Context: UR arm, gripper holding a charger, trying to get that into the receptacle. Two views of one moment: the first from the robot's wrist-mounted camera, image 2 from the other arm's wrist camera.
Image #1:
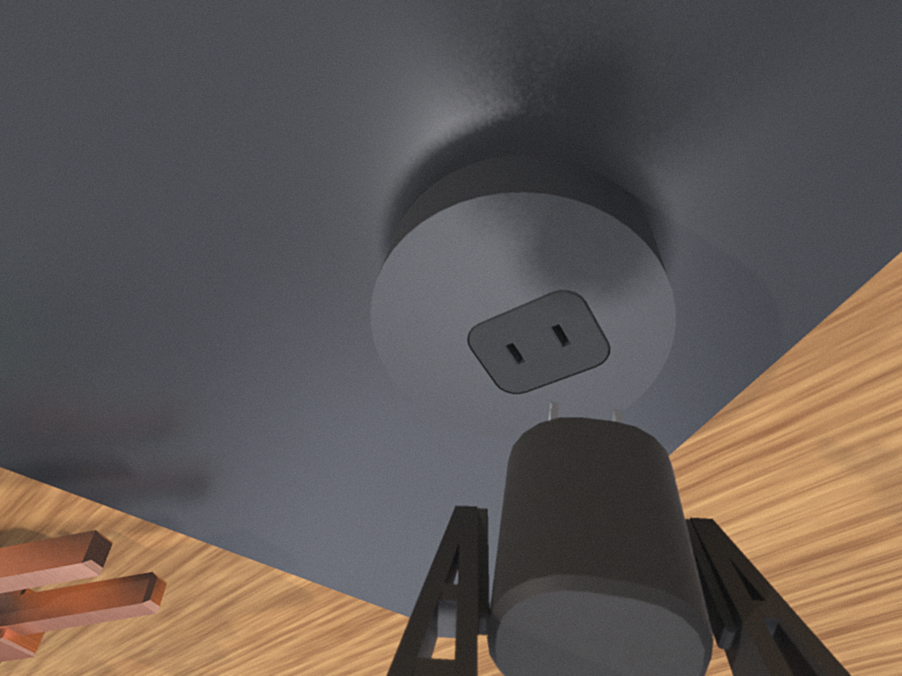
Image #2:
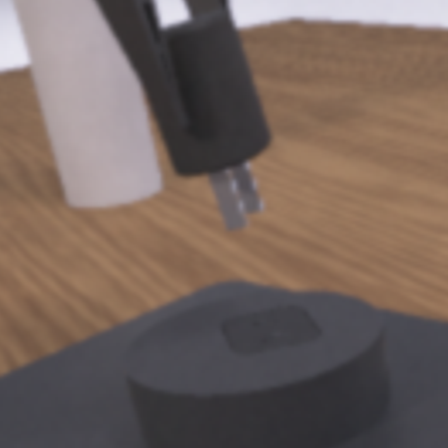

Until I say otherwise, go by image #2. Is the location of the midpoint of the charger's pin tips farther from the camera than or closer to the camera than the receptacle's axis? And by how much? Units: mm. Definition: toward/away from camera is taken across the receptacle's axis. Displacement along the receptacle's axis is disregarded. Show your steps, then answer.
Image #2: tip at (246, 220), receptacle at (269, 329)
Image #1: tip at (583, 417), receptacle at (538, 345)
Let g be the gap along the axis, d the offset away from image #2's camera, and s the offset to the right in image #2
s ≈ -0.9 mm
In image #2 it looks 31.3 mm out along the axis: 0.93 g + 0.36 d = 31.3
In image #1 it looks 9.3 mm across the axis (right is positive): 0.95 d + 0.32 s = 9.3
Solving: g = 29.7 mm, d = 10.1 mm
=> 10.1 mm farther

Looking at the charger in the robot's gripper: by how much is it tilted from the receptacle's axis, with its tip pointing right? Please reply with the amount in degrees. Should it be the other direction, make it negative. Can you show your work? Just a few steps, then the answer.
Tip at (246, 220)
50 mm back along its center line: (183, 38)
If it were straight, that would be at (211, 32)
The difference has a component of 28.9 px left
At about 3.89 px/mm, that's 28.9 / 3.89 = 7.4 mm
Its tail end leans asin(7.4 / 50) = 9° that way, so its tip points right
=> 9

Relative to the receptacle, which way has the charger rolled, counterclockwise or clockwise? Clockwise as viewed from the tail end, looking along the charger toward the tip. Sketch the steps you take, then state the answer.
Across its tip, its midline runs from (236, 222) to (256, 218)
Matched to the receptacle, that would run from (235, 224) to (256, 216)
So it's rolled about 32° clockwise
=> Clockwise
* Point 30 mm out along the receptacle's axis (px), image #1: (538, 431)
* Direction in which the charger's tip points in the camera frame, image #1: [0.16, -0.47, 0.87]
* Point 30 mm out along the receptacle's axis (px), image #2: (251, 228)
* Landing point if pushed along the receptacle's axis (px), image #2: (264, 317)
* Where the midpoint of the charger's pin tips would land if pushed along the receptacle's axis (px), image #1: (576, 332)

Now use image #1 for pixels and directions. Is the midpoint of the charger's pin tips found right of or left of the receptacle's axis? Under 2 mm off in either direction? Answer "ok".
Right

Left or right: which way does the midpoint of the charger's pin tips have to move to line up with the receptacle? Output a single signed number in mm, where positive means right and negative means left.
-9.5
